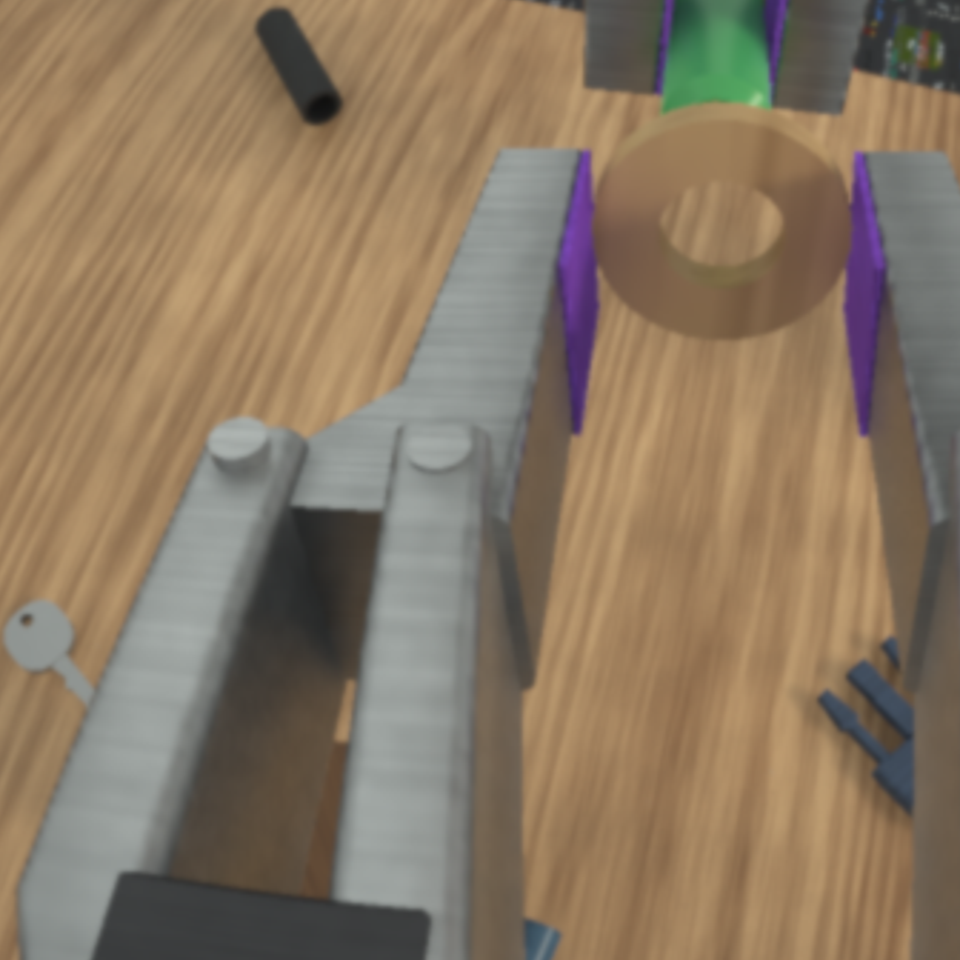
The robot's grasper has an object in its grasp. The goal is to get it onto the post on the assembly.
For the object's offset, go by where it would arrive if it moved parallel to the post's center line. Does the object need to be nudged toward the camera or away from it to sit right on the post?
Toward it
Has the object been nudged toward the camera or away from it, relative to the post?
Away from it
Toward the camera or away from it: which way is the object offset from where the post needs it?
Away
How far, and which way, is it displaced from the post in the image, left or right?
0.8 mm right
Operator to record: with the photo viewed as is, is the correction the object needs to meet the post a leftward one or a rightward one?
Leftward
